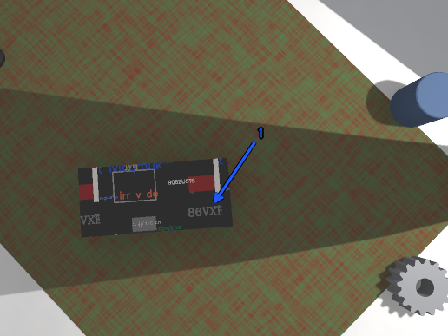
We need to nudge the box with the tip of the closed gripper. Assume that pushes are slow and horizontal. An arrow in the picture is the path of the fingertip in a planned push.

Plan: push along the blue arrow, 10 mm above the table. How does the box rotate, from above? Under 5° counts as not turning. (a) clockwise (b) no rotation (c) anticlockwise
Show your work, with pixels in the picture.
The push goes from (254, 143) to (215, 201).
In the picture, it goes mostly down.
The center of mass is at (156, 197).
The push's line passes right of the center of mass.
Pushing down, right of the center of mass, turns it clockwise.
Answer: a
